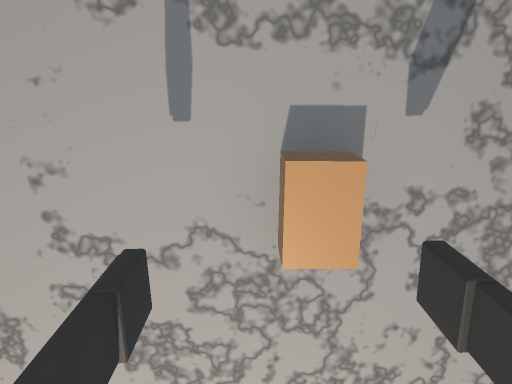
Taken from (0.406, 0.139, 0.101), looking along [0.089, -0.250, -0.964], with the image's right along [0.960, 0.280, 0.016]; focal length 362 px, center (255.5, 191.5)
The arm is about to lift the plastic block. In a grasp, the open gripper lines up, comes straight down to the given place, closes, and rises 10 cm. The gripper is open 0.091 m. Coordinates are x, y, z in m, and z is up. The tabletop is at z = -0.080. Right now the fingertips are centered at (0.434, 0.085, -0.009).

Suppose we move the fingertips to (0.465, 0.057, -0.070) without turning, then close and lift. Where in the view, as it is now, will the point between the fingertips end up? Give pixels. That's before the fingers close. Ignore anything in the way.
(314, 279)

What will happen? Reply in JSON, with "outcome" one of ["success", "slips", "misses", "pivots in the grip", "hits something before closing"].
{"outcome": "misses"}
